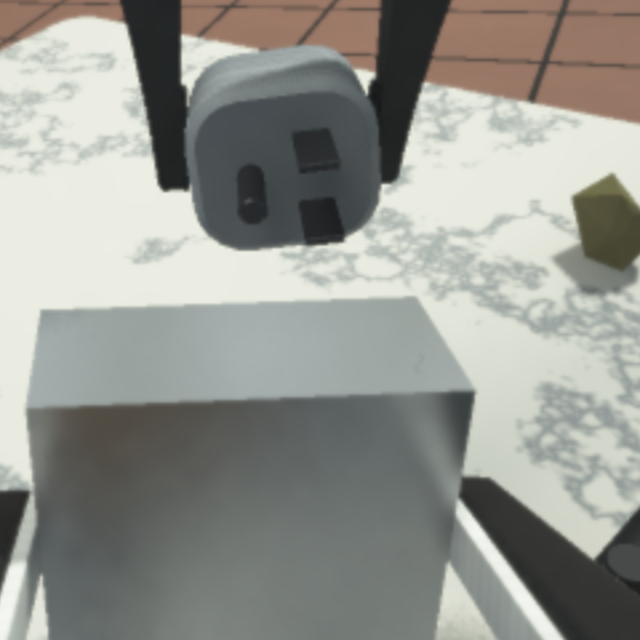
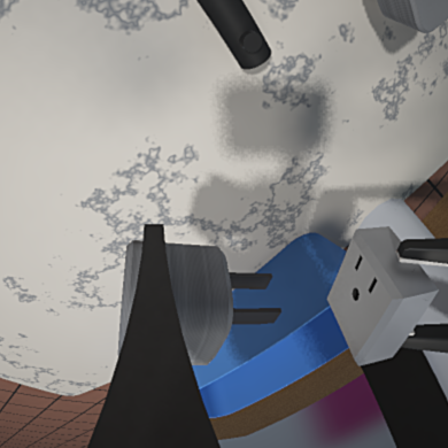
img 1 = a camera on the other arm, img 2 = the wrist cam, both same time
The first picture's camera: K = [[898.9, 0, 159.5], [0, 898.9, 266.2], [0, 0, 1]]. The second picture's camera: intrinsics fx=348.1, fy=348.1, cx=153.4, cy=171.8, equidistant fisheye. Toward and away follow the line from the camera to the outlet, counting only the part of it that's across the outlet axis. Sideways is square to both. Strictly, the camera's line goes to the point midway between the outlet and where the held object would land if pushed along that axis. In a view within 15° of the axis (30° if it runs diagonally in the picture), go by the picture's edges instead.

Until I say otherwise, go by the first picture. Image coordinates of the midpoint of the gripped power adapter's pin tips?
(290, 209)
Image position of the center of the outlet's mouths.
(289, 441)
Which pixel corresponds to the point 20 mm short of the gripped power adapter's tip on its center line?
(282, 165)
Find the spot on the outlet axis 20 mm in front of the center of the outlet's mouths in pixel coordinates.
(265, 353)
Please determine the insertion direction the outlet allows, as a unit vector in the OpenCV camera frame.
[0.04, 0.44, -0.90]
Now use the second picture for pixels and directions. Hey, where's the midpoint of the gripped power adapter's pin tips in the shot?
(267, 307)
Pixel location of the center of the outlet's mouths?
(360, 283)
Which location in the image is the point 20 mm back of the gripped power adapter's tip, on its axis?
(205, 306)
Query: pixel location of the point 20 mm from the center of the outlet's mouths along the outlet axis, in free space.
(316, 289)
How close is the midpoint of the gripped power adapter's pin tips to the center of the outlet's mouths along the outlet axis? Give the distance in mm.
43.6 mm
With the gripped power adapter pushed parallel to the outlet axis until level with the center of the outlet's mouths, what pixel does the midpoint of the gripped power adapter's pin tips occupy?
(381, 292)
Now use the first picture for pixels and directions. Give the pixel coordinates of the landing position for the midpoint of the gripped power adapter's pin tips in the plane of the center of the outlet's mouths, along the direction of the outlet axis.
(355, 355)
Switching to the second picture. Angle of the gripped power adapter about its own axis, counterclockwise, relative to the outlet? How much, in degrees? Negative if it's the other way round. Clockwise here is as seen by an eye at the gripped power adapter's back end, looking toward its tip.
-8
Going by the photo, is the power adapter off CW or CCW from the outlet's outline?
It's off 8° CW.
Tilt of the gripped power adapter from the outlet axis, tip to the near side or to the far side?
far side
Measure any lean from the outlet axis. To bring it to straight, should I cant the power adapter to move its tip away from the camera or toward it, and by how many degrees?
Tip toward the camera, 5°
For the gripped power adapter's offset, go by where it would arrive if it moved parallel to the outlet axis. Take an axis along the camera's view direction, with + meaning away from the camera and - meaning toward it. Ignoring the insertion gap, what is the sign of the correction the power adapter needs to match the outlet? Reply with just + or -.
+
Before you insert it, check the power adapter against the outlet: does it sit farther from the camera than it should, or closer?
Closer
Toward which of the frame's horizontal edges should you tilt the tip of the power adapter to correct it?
Toward the top edge
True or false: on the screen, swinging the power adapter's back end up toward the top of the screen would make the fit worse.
True
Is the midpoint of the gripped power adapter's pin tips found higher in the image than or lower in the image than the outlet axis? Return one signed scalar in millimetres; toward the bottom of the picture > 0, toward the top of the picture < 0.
4.4
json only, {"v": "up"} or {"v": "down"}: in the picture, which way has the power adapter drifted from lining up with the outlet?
{"v": "down"}
